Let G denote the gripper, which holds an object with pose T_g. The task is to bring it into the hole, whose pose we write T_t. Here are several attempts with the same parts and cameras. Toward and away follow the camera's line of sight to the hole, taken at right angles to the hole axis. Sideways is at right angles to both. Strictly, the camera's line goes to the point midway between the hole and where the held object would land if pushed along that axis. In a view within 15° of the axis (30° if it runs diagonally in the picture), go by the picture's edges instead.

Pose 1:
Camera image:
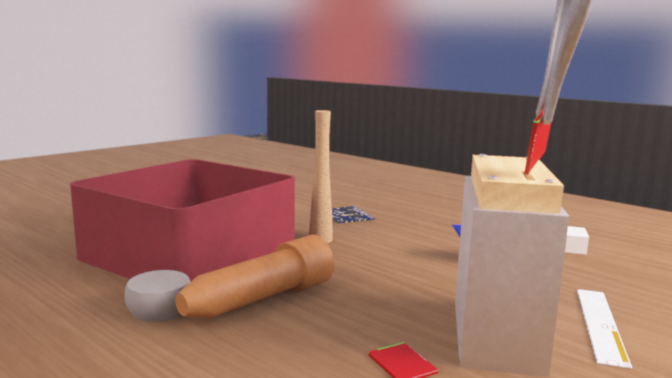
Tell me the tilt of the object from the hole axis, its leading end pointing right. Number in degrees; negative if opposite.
-3.7

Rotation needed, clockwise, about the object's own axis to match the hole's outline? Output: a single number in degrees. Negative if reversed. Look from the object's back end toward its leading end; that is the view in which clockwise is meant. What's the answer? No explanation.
-26.7

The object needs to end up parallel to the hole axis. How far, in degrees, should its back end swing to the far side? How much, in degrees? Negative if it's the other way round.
25.8

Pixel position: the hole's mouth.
(527,174)

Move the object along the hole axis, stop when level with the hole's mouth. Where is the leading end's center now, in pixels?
(533,175)

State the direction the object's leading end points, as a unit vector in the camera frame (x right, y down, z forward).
[0.06, 0.77, 0.63]

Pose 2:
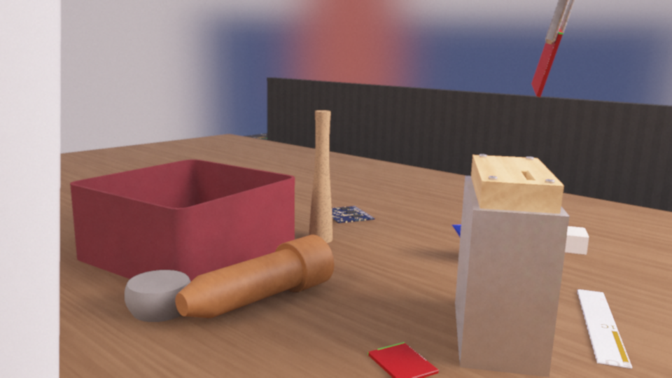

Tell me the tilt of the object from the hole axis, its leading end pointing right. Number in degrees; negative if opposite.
-12.7

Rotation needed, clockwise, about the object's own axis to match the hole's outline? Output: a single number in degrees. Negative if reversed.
-0.7

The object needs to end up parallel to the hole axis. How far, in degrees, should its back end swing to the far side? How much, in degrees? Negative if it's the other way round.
10.0

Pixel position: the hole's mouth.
(527,174)

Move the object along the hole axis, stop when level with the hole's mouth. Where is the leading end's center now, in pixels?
(526,173)

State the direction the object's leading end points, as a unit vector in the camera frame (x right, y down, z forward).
[-0.17, 0.87, 0.45]

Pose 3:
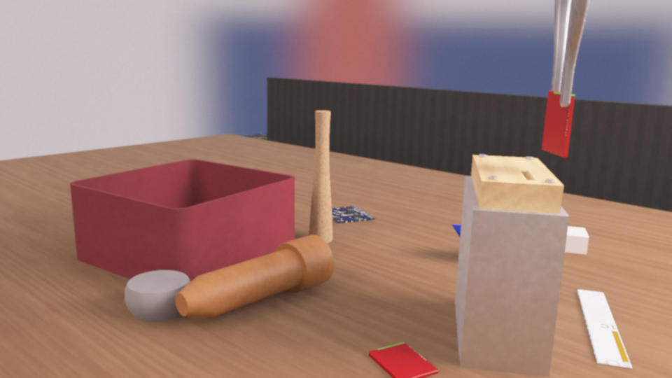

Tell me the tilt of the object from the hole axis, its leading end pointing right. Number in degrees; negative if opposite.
0.0

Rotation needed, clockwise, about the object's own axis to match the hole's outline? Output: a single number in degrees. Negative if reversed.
15.9

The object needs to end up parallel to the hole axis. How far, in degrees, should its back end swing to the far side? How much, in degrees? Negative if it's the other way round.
0.0

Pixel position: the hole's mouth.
(527,174)

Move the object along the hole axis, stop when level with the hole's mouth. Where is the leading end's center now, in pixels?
(551,172)

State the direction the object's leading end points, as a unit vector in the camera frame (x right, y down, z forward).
[-0.02, 0.97, 0.24]

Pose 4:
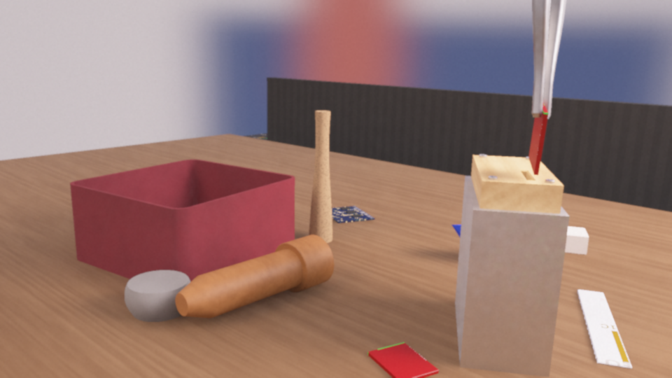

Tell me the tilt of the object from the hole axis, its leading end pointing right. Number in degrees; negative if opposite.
-2.5

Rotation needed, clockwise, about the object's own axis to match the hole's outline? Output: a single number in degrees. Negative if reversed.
-1.4

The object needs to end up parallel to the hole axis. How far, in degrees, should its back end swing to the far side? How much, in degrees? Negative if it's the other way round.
9.9

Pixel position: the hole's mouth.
(527,174)

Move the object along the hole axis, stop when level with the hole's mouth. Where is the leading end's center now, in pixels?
(532,176)

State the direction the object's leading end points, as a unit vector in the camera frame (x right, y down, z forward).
[-0.01, 0.91, 0.41]

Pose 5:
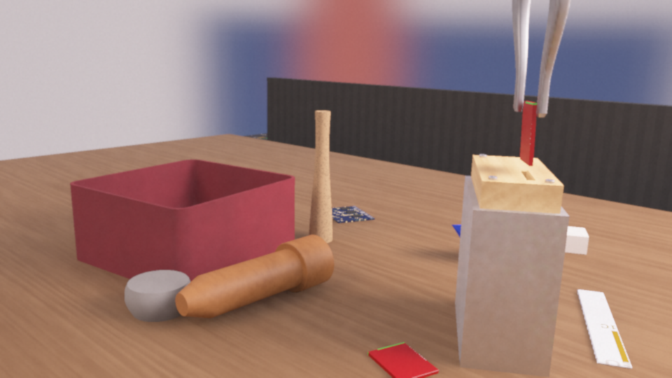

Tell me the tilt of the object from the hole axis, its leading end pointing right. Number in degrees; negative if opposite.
2.1

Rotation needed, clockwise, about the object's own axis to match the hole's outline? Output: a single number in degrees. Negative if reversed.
2.4

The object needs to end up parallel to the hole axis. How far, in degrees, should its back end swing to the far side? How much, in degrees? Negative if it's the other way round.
-1.9

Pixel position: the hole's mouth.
(527,174)

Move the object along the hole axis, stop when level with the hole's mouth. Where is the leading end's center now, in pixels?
(525,172)

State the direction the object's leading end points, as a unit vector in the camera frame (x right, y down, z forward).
[0.00, 0.98, 0.20]

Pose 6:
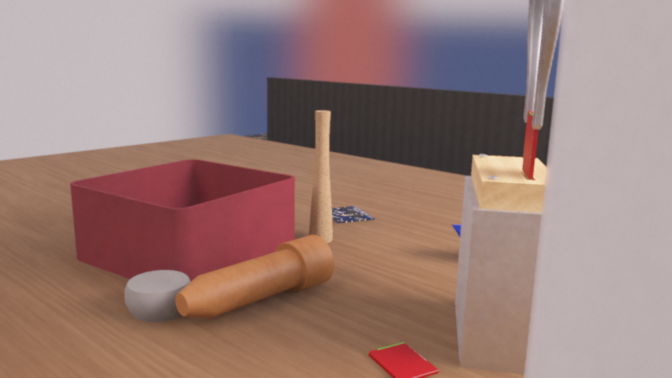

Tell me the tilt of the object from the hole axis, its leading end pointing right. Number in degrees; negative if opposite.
0.0

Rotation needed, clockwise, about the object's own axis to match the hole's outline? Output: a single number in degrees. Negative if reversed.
0.0

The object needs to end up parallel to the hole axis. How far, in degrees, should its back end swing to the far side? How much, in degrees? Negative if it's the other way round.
0.0

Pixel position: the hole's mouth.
(527,174)

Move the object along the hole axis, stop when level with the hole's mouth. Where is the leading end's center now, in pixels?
(527,174)

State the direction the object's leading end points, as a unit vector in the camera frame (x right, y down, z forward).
[-0.02, 0.97, 0.24]

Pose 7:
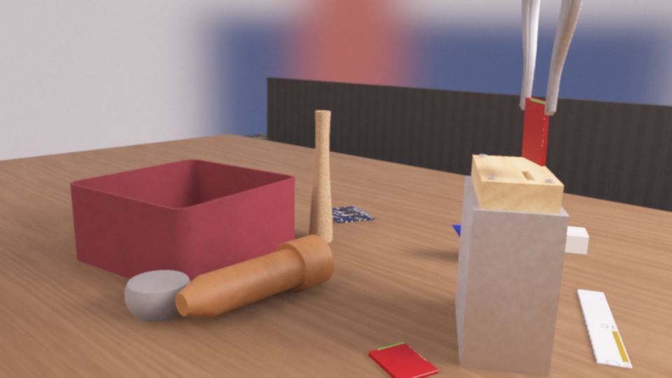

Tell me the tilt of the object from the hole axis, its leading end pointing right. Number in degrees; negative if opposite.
2.0

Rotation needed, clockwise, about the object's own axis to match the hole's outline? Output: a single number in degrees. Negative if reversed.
14.5

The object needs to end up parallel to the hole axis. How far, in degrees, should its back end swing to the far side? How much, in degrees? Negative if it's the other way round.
2.1

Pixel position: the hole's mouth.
(527,174)

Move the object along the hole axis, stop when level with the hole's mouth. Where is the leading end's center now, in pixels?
(531,175)

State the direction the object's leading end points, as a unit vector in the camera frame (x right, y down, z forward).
[0.02, 0.97, 0.26]

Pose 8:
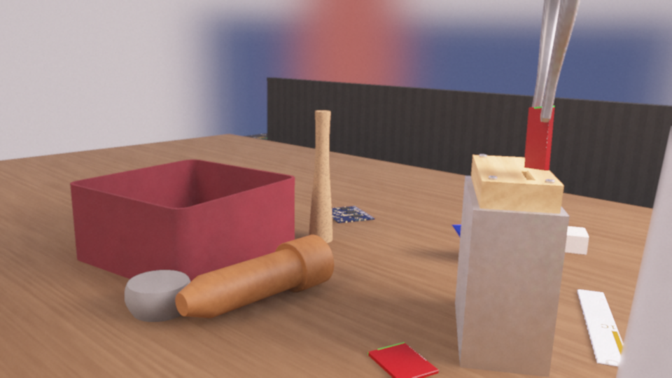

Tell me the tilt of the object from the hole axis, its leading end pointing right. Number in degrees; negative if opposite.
1.2

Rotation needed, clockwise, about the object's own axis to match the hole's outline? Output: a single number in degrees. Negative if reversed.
15.0

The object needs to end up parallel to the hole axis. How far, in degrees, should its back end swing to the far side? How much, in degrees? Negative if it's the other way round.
-8.7

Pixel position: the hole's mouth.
(527,174)

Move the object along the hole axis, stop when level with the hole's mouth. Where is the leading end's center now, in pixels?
(535,177)

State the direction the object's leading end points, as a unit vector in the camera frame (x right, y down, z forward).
[-0.05, 0.99, 0.09]
